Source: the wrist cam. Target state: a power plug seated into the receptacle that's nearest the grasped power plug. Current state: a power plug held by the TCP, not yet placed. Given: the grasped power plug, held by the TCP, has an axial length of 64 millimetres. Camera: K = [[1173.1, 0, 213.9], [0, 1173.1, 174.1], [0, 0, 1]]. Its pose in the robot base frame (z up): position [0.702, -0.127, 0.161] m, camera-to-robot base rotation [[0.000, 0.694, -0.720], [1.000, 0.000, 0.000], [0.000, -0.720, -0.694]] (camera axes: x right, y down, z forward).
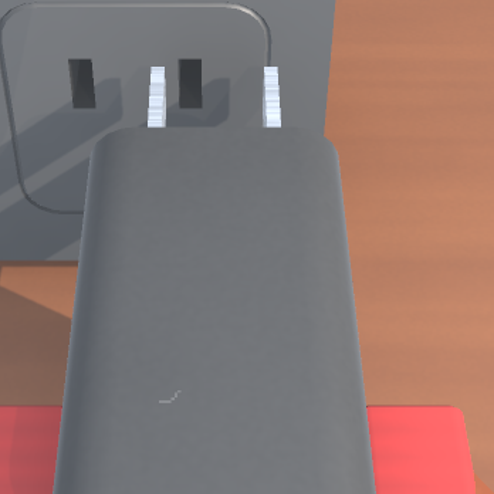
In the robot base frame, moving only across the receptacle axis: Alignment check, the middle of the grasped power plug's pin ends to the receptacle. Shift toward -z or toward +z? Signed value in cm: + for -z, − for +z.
0.2

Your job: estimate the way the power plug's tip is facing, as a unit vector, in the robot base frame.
[-1.00, 0.00, 0.00]

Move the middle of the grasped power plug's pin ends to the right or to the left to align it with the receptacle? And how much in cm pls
0.9 cm left

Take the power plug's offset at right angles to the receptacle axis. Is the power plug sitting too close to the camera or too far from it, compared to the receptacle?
Too close

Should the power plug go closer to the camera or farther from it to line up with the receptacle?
Farther

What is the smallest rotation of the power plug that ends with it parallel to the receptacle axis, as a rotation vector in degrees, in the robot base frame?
[0, 0, 0]

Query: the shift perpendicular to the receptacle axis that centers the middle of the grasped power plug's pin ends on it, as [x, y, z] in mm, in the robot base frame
[0.0, -9.2, -2.1]

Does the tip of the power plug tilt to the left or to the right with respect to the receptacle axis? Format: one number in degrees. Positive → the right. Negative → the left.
0

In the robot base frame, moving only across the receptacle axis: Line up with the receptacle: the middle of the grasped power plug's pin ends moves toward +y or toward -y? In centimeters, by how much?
0.9 cm -y
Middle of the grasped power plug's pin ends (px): (214, 119)
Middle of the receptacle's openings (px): (138, 117)
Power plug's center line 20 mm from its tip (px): (214, 245)
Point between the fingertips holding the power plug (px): (214, 443)
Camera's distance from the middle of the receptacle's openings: 14.2 cm
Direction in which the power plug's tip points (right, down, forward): [0.00, -0.69, 0.72]
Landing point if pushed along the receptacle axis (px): (214, 103)
